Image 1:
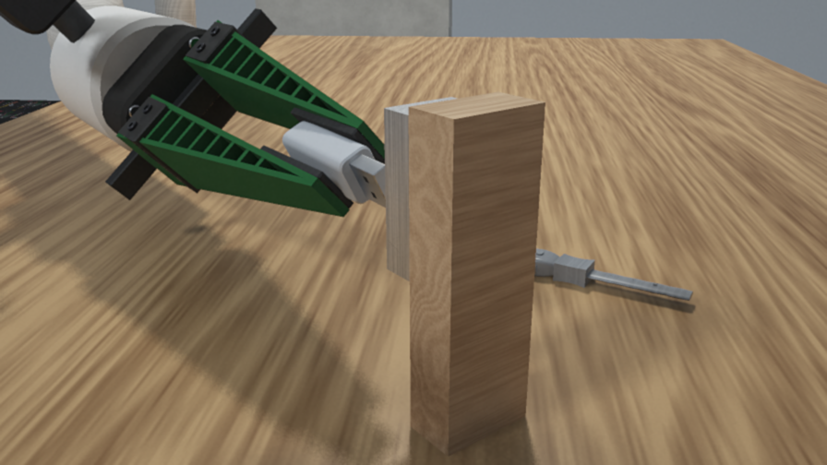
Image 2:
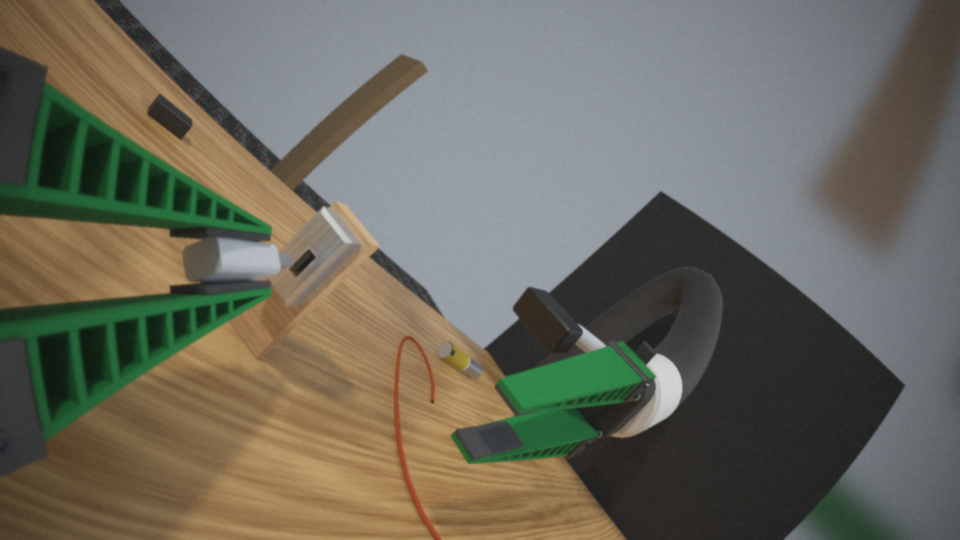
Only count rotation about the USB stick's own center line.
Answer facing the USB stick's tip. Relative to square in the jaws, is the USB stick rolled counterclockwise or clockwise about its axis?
clockwise
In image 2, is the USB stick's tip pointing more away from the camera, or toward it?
away
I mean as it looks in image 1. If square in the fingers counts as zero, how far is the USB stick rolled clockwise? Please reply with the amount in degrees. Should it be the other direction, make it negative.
15.1
